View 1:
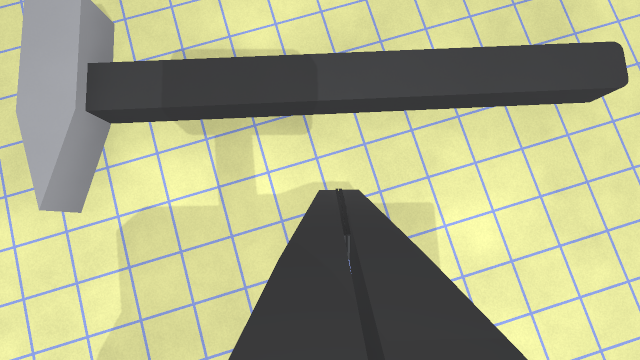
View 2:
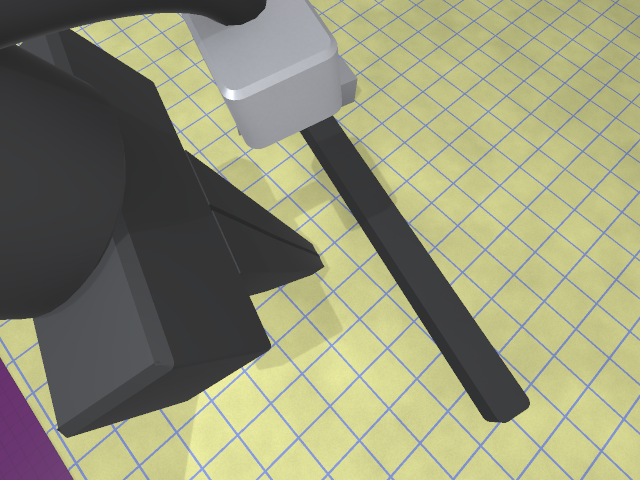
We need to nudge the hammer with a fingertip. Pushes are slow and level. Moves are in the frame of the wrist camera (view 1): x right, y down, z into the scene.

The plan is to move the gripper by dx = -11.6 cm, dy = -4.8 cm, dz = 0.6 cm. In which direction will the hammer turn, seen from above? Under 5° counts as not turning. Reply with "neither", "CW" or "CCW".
neither
